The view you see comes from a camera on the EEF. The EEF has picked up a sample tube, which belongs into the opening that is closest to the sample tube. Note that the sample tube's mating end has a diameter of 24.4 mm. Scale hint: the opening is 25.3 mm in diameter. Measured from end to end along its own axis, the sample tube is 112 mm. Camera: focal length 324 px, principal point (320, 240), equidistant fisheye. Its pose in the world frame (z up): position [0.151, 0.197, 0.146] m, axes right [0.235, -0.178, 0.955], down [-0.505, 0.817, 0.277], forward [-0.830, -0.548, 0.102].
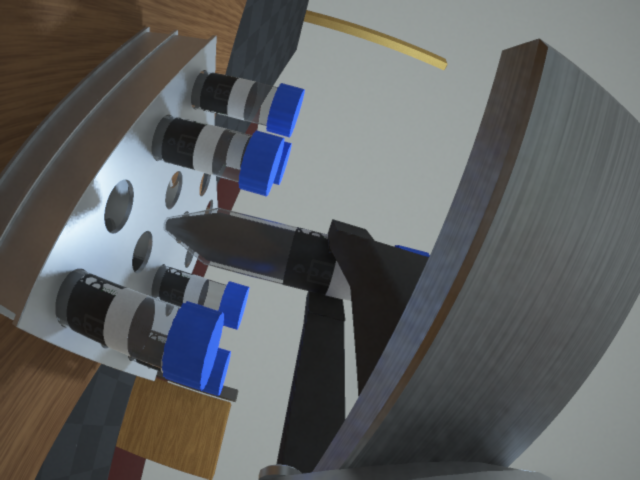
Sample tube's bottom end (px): (166, 224)
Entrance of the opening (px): (119, 206)
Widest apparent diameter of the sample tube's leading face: 14 px
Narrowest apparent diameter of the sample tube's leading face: 6 px
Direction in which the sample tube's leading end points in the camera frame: [-0.97, -0.24, -0.05]
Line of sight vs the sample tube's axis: 66 deg
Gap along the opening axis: 25 mm
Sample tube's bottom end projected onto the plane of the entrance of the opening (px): (119, 209)
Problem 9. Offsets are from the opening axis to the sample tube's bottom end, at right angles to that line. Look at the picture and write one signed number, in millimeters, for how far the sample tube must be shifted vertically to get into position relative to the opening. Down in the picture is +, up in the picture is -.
-1 mm
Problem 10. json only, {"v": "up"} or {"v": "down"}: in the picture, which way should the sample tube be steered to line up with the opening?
{"v": "up"}
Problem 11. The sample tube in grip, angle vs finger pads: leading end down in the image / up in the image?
Down
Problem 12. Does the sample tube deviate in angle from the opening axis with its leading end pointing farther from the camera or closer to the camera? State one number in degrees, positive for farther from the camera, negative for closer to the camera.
3
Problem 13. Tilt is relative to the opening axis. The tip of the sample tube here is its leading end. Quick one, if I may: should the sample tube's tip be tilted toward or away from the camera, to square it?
Toward
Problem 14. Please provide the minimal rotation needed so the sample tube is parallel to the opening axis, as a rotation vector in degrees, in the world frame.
[0, -4, 0]
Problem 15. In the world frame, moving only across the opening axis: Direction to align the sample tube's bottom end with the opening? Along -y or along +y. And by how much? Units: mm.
-y, 1 mm
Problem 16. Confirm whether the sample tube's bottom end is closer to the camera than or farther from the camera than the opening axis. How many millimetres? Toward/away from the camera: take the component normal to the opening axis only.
Farther, 1 mm
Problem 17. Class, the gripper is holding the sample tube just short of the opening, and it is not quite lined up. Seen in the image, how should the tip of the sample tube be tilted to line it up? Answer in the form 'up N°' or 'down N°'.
up 2°
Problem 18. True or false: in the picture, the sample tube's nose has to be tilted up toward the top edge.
True
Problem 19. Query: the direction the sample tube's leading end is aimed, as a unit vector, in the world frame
[-0.07, 0.00, -1.00]
